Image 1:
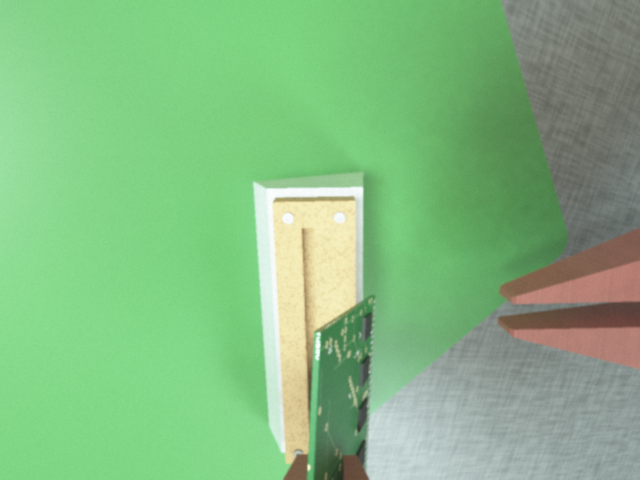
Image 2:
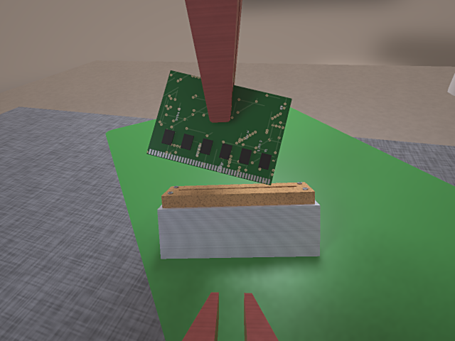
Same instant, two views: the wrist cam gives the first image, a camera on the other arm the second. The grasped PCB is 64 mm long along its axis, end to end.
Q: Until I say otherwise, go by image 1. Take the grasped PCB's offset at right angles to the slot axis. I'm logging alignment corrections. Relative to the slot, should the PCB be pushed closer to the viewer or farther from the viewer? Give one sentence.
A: It should be pushed closer to the viewer.

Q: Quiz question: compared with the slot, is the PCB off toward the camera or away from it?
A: Away from it

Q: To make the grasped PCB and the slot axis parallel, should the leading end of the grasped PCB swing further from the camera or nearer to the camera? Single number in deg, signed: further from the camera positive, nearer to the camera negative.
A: -17

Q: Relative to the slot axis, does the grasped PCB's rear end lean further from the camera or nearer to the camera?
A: Nearer

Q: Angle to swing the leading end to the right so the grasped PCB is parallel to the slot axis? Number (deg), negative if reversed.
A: -16

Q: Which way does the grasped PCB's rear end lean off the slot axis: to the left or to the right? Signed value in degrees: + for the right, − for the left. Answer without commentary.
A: -16

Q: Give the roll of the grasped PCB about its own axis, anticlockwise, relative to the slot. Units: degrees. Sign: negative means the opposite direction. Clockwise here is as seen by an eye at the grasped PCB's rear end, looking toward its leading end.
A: -1

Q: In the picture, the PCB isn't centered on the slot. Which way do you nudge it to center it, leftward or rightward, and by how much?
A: Leftward, 19.9 mm
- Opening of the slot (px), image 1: [311, 345]
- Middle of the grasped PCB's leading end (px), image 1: [366, 422]
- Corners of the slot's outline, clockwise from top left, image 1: [301, 228], [313, 228], [318, 445], [309, 445]
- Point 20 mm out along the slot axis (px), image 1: [308, 376]
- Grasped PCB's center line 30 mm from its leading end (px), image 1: [345, 463]
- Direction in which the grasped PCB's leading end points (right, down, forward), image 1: [0.30, -0.01, 0.95]
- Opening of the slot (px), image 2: [236, 187]
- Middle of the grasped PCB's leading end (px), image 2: [207, 169]
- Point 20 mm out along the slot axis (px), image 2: [235, 162]
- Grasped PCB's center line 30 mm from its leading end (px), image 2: [218, 128]
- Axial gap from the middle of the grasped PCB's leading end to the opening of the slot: 19.1 mm
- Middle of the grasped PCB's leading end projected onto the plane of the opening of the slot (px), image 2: [209, 195]
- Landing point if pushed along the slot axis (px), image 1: [363, 389]

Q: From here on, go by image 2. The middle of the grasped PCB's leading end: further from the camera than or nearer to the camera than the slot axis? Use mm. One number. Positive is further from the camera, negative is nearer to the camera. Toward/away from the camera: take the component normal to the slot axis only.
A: -18.5
